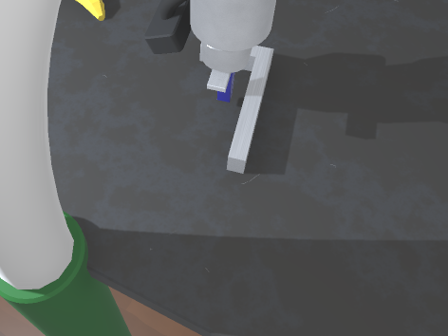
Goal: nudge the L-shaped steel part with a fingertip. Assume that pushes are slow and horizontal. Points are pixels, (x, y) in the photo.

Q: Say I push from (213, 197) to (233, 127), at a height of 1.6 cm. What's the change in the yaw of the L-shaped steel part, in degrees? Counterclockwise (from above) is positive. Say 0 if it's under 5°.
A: 0
